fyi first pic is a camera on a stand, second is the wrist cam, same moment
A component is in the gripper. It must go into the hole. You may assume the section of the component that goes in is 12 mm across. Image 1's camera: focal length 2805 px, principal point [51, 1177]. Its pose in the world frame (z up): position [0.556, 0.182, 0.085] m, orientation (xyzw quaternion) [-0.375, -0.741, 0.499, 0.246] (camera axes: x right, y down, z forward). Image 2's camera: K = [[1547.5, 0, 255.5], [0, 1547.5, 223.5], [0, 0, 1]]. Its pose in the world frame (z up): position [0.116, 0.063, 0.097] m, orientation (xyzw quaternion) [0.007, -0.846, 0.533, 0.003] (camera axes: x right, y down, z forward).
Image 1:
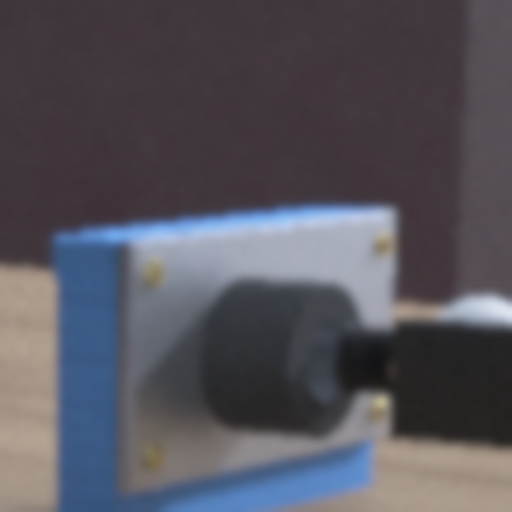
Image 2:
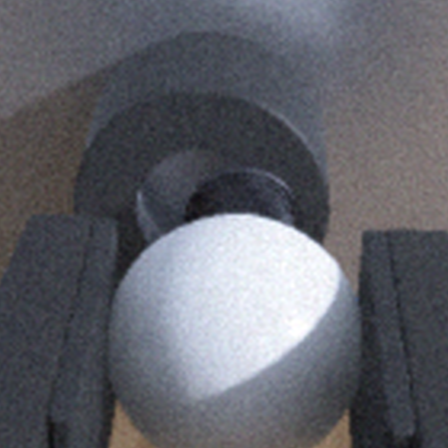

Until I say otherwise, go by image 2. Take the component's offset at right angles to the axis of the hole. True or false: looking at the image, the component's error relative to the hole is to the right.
True
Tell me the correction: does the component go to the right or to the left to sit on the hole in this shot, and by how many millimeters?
To the left, 4.2 millimeters
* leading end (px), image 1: [348, 358]
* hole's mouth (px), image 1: [327, 361]
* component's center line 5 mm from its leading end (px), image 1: [373, 360]
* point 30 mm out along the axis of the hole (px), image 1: [480, 371]
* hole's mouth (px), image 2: [201, 209]
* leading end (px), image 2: [242, 216]
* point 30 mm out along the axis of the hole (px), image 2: [187, 357]
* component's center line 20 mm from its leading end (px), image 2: [236, 311]
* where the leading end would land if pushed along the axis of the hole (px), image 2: [242, 209]
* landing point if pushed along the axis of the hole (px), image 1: [340, 357]
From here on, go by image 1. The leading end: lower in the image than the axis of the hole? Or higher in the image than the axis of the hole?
higher
